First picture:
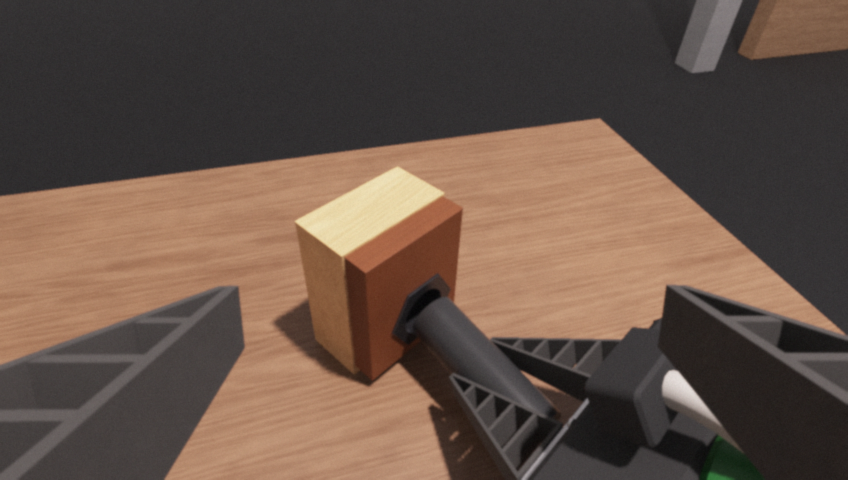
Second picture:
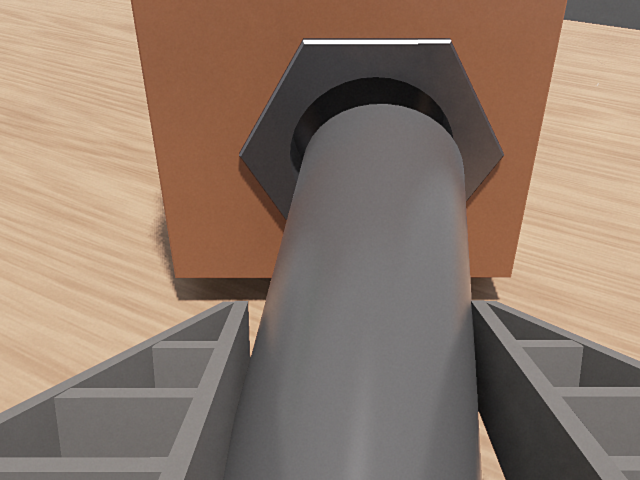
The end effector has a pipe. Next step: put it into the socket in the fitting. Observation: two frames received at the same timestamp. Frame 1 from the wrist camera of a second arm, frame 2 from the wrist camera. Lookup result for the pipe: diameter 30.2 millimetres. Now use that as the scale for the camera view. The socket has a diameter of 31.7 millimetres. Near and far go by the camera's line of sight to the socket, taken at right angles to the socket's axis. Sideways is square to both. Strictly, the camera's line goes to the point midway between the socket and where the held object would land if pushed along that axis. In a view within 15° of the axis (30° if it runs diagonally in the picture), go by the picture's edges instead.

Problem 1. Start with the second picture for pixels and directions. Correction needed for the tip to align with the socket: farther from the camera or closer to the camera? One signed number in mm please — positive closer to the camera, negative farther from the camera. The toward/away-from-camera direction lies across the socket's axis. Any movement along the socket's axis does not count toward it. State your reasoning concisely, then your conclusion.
The second picture: tip at x=381, y=175, socket at x=371, y=156
The first picture: tip at x=432, y=315, socket at x=423, y=310
Let g be the gap along the axis, d the offset away from the second picture's camera, and s the offset to the right in the second picture
s ≈ 1.3 mm
In the second picture it looks 3.9 mm out along the axis: 0.46 g + 0.89 d - 0.01 s = 3.9
In the first picture it looks 5.9 mm out along the axis: 0.9 g + 0.41 d + 0.17 s = 5.9
Solving: g = 5.6 mm, d = 1.5 mm
Final answer: 1.5
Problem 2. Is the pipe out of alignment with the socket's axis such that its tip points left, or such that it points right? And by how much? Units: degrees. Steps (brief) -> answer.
Tip at x=381, y=175
50 mm back along its center line: x=359, y=397
If it were straight, that would be at x=412, y=368
The difference has a component of 57.6 px left
At about 7.83 px/mm, that's 57.6 / 7.83 = 7.4 mm
Its rear end leans asin(7.4 / 50) = 9° that way, so its tip points right
Final answer: 9° right
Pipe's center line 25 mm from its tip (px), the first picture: x=458, y=344
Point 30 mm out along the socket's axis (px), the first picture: x=460, y=338
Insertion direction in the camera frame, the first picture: [-0.72, -0.46, 0.51]
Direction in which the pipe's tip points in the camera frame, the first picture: [-0.62, -0.61, 0.49]
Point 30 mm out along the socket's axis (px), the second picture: x=384, y=244
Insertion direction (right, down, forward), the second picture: [0.00, -0.57, 0.82]
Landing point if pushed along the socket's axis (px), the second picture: x=379, y=161
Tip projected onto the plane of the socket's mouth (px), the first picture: x=425, y=310
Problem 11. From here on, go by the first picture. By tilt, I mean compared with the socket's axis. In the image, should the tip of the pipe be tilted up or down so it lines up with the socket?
down
